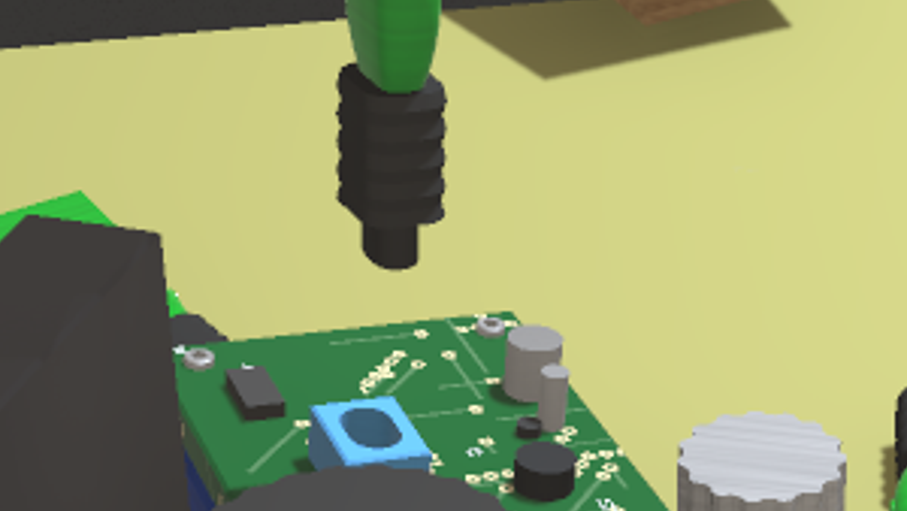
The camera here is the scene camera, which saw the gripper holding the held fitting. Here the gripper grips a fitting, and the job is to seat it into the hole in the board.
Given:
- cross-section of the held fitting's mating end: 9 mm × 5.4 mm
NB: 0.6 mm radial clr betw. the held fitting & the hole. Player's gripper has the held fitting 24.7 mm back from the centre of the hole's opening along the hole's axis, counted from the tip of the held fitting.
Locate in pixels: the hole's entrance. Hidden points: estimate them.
(370, 427)
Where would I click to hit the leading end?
(389, 256)
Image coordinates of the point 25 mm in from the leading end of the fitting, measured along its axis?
(391, 54)
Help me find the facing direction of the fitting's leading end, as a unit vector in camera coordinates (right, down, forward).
[-0.05, 0.89, 0.45]
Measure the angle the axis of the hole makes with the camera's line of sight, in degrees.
60.1°
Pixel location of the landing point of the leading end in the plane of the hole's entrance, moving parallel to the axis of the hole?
(379, 436)
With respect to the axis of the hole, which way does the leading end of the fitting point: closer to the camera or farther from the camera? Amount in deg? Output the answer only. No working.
Closer, 3.9°
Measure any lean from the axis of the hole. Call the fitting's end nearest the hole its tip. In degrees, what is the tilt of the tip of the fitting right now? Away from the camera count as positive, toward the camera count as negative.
-3.9°
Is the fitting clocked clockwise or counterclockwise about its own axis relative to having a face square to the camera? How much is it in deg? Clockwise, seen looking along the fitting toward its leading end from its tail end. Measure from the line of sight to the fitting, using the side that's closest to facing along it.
Counterclockwise, 21.6°
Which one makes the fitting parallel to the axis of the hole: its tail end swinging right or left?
Right
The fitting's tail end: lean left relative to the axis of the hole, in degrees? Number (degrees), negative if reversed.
2.7
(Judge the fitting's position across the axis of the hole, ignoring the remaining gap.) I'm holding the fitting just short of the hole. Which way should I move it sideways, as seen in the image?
Left.
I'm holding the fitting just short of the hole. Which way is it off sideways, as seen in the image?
Right.
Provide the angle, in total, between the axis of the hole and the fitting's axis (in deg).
4.7°
